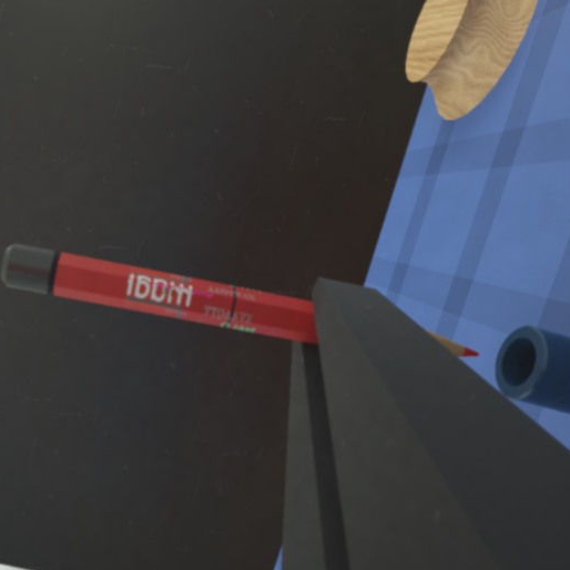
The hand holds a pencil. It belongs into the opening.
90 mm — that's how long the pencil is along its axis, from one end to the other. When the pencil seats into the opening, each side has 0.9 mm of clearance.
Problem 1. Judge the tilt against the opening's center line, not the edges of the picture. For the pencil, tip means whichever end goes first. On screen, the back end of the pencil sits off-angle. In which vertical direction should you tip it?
Up

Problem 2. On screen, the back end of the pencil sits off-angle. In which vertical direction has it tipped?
Down

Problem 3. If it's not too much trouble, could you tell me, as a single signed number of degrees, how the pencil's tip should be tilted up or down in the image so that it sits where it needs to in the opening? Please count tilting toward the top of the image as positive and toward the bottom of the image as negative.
-4°

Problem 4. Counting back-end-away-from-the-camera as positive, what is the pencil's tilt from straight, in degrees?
-3 degrees

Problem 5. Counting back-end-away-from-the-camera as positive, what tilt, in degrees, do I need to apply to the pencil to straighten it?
3 degrees

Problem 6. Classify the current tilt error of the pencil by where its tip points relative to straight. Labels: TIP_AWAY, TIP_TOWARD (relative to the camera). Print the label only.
TIP_AWAY

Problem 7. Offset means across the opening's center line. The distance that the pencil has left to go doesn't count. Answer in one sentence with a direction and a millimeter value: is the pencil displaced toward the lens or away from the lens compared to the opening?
It is displaced 3.5 mm away from the lens.

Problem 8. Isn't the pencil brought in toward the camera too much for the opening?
No

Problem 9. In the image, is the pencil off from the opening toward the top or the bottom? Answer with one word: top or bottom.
bottom
